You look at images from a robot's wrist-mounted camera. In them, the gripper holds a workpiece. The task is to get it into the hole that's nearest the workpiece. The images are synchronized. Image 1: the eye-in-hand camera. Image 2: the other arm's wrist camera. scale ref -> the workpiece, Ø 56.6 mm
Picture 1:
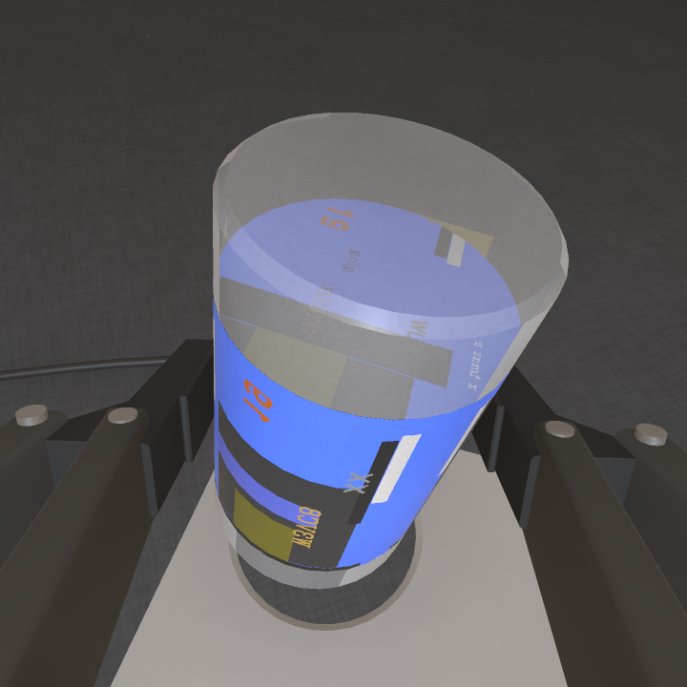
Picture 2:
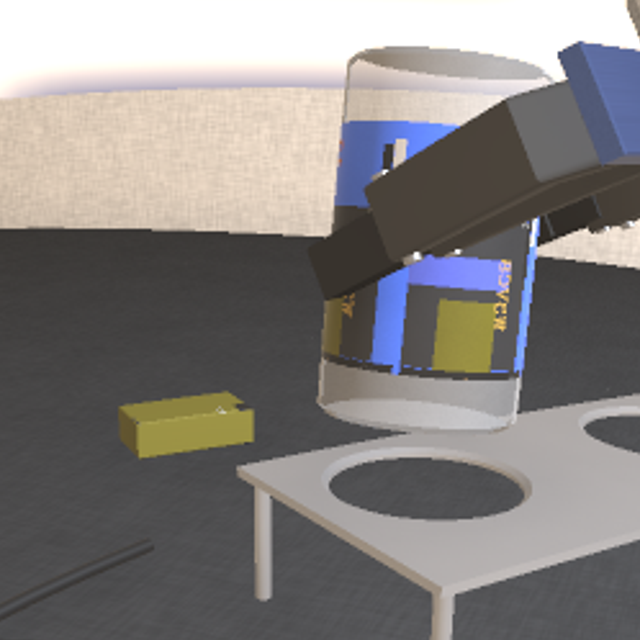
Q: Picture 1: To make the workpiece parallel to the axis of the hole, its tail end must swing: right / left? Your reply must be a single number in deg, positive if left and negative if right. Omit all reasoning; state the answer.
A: 7
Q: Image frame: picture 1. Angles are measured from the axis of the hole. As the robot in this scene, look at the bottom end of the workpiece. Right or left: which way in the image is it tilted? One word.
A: left
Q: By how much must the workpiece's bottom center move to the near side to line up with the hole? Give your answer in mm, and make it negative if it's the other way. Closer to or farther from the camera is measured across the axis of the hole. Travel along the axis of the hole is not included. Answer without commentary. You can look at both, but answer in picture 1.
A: 1.9
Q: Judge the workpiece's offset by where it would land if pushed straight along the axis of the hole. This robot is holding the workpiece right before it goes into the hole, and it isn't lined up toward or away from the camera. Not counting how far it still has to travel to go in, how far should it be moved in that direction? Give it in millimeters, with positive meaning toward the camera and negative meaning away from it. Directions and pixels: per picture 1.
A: +1.9 mm
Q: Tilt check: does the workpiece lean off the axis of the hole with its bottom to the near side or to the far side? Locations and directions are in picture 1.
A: near side
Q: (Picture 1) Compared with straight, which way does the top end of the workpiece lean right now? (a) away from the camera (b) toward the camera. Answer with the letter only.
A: a
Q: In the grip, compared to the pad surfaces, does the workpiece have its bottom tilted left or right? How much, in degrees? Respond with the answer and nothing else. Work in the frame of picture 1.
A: left, 9 degrees
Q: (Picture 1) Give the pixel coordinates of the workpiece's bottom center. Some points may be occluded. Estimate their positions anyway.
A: (313, 489)
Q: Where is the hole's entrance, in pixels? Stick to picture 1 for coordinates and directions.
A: (326, 523)
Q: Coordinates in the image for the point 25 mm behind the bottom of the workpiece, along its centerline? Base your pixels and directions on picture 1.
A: (326, 445)
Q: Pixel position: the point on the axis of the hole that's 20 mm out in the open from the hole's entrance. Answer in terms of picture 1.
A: (328, 496)
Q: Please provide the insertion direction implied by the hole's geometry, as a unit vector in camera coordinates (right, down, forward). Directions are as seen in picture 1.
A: [-0.05, 0.64, 0.77]
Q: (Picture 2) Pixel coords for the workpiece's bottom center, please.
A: (416, 415)
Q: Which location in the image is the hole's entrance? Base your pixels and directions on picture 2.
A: (427, 480)
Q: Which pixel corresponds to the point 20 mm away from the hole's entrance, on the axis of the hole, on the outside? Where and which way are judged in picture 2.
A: (430, 415)
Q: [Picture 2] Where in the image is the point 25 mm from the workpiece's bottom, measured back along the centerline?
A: (425, 329)
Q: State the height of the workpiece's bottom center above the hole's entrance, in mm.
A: 20.3 mm
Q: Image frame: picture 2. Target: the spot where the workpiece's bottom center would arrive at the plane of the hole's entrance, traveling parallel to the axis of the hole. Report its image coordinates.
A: (413, 482)
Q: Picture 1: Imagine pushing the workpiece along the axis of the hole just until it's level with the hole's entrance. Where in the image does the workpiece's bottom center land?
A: (313, 517)
